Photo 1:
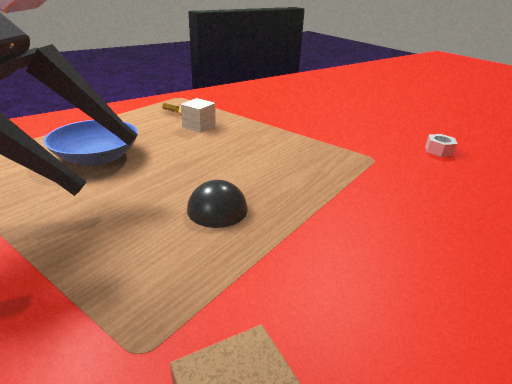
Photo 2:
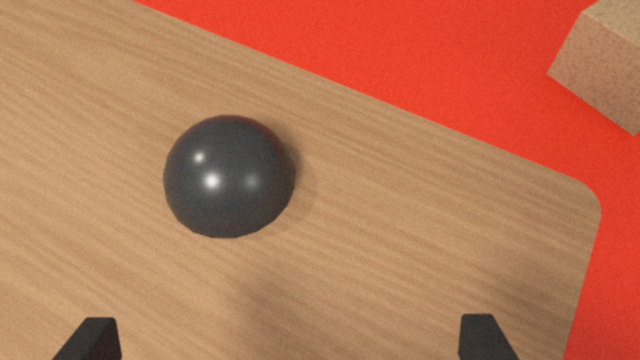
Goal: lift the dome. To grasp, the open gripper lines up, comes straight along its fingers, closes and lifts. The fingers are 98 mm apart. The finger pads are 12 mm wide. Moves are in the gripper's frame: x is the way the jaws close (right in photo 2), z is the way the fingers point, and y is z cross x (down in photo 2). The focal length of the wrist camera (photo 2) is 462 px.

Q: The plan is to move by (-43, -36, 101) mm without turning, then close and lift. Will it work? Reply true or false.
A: false

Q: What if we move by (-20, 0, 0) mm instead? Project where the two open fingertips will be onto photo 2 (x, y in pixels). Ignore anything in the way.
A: (52, 338) and (390, 335)

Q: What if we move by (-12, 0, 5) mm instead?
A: (86, 328) and (413, 325)

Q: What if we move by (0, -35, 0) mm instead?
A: (100, 225) and (469, 222)

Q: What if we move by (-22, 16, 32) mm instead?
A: (103, 318) and (371, 316)
